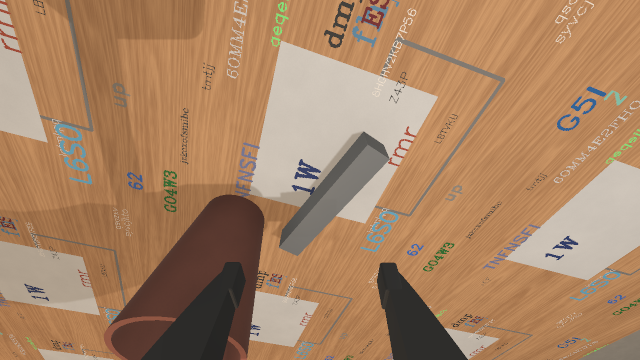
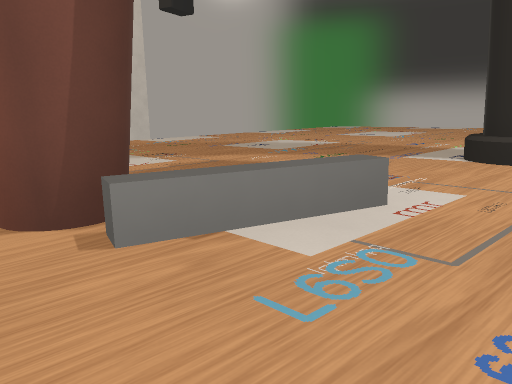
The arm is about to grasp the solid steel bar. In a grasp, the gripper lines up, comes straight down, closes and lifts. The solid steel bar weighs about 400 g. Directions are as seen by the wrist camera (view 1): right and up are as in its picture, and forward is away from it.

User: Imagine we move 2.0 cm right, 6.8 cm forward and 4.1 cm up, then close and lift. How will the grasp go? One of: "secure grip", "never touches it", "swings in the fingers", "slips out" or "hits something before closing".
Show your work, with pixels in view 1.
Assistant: Open fingertips: [294, 189] and [384, 189]
Their height above the table: 0.9 cm
Way in: clear.
The fingers overlap it by 1.3 cm from their tips.
Width at the pads: 3.3 cm
Once gripped, the pads press on it about 5° from head-on.
Weight: about 400 g
Center of mass: [327, 200], 1.2 cm horizontally from the middle of where it's gripped
The pads can hold that.
Answer: secure grip

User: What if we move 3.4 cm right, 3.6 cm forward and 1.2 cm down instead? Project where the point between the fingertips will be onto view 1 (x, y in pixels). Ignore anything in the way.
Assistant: [363, 270]

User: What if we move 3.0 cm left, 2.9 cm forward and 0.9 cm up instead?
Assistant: [265, 241]

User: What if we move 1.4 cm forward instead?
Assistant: [311, 263]

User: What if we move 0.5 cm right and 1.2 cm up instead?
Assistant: [320, 249]
